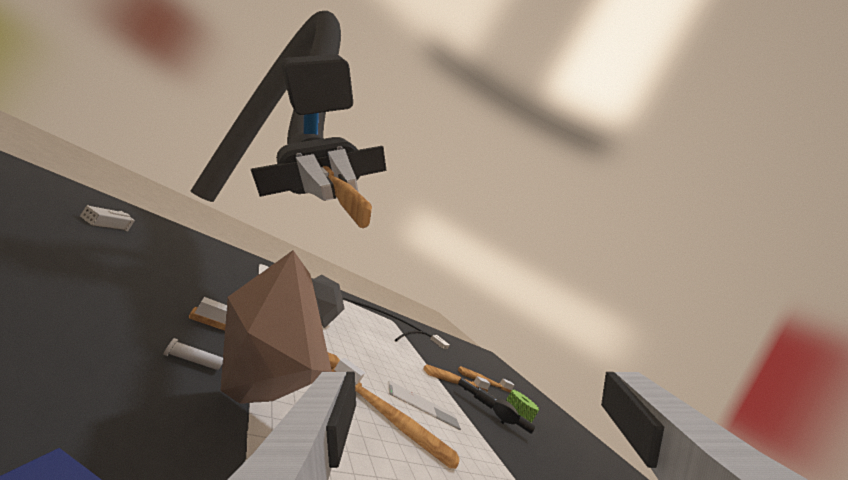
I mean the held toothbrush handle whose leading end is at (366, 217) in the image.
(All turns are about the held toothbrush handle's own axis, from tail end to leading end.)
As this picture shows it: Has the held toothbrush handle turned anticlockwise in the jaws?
no
